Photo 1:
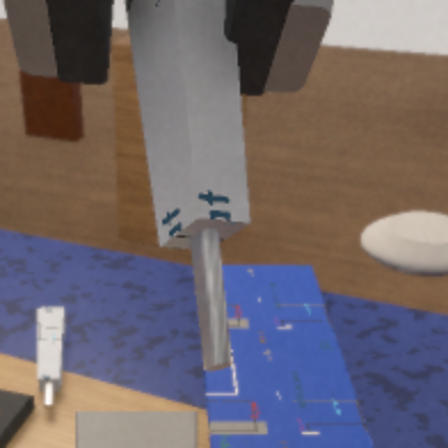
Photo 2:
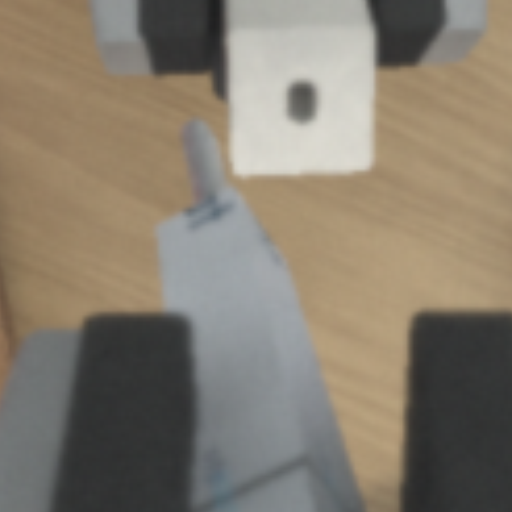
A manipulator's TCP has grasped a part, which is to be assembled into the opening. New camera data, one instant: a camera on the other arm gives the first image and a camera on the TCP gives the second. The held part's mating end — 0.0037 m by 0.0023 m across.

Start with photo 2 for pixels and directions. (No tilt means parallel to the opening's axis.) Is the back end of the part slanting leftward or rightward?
It slants rightward.
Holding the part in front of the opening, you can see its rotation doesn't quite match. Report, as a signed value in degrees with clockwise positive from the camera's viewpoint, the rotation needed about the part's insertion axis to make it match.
+27 degrees
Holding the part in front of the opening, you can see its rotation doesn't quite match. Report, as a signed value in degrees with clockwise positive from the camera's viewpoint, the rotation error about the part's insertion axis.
-27 degrees
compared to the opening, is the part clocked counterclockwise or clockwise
counterclockwise
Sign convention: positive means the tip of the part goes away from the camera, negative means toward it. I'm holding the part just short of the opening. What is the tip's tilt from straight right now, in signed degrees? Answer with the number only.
-6
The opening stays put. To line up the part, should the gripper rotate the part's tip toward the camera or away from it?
Rotate the tip 6° away from the camera.
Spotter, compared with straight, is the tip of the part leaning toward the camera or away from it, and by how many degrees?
Toward the camera, 6°
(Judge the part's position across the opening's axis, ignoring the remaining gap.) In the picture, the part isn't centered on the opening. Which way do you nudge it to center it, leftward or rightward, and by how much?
Rightward, 8.8 mm
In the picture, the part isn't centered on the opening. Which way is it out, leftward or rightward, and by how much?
Leftward, 8.8 mm
